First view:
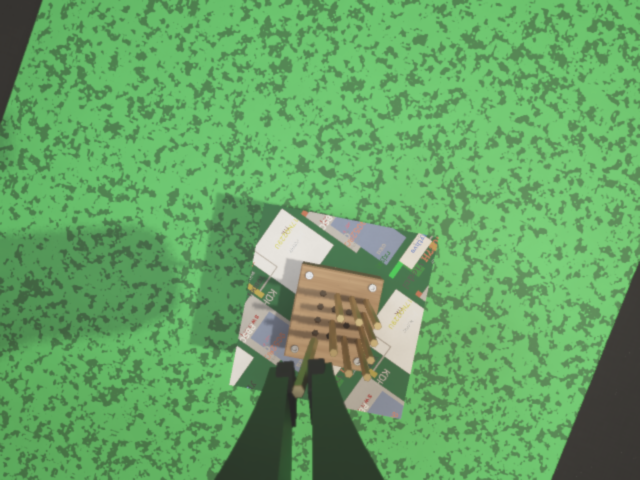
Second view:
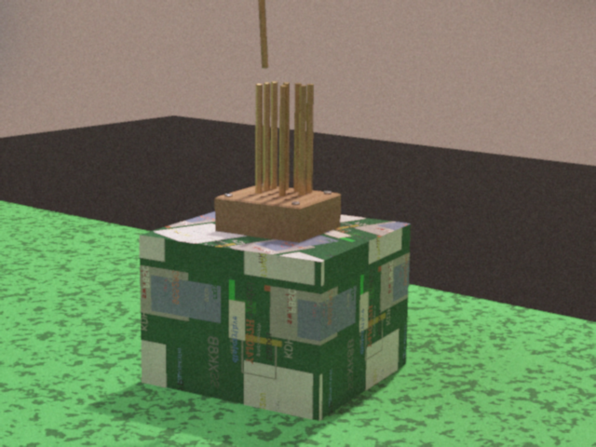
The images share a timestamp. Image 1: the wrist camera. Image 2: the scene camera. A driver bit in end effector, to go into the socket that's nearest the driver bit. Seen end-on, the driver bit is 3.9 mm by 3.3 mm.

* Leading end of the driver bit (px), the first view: (313, 341)
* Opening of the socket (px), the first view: (320, 306)
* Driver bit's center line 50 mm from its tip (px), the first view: (303, 375)
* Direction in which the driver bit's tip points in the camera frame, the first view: [0.05, 0.01, 1.00]
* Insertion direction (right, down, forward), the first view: [0.02, -0.04, 1.00]
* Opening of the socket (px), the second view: (262, 196)
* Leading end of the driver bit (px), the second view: (265, 68)
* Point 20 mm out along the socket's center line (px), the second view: (263, 160)
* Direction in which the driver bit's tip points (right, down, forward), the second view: [0.05, 0.97, 0.23]
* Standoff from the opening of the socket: 70.5 mm
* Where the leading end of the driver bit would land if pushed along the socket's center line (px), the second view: (264, 197)
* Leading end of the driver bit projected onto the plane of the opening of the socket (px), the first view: (317, 309)
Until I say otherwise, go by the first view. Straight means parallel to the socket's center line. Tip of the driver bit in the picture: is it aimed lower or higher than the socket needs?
lower
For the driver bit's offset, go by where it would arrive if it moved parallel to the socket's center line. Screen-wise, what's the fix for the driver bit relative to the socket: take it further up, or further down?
Take it further up on the screen.
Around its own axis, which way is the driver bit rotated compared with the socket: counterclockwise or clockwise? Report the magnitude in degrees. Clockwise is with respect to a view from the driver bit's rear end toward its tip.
Unclear from this view: probably between 8° clockwise and 27° counterclockwise. I'd look again from closer, or from another side.
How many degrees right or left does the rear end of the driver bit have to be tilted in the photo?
2° right.
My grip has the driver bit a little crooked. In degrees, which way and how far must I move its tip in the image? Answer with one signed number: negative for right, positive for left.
2°
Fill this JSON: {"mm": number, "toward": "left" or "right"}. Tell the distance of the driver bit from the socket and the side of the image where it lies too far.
{"mm": 1.6, "toward": "left"}
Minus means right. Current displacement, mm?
1.6 mm
